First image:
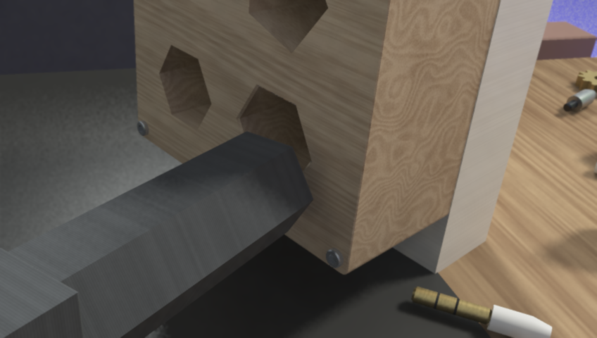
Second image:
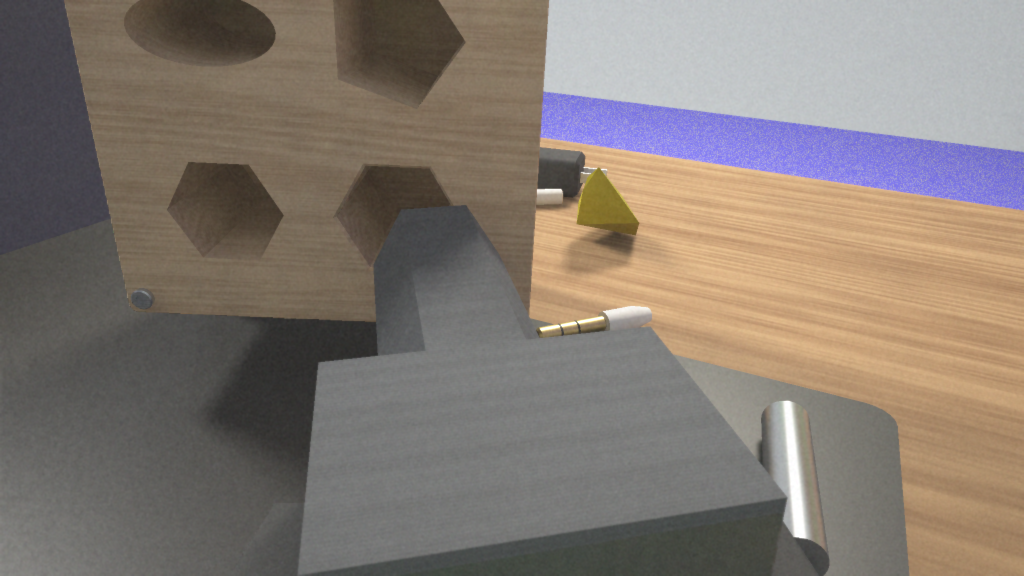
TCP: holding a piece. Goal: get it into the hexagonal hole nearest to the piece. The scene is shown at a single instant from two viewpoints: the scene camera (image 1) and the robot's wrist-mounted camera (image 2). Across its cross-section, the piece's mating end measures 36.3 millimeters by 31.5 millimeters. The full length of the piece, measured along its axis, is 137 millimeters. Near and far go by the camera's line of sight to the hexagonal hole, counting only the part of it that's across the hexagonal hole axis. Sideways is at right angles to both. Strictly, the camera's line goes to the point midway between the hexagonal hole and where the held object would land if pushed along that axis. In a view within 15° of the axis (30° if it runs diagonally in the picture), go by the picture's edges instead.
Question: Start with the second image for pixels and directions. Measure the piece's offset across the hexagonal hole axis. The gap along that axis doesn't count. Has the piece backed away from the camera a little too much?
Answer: Yes
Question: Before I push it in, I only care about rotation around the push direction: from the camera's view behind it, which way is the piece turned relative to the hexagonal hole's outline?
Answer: Counterclockwise
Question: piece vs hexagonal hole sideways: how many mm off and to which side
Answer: 14 mm, right
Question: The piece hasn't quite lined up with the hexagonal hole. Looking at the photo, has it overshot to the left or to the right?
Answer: It has overshot to the right.
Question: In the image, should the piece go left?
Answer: Yes
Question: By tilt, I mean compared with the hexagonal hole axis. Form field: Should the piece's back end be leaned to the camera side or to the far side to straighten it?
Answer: The back end should be leaned 5° to the far side.
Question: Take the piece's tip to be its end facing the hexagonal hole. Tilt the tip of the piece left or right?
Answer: Right
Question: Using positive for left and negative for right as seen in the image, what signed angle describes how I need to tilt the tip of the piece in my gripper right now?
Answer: -11°
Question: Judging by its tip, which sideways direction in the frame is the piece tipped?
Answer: Left
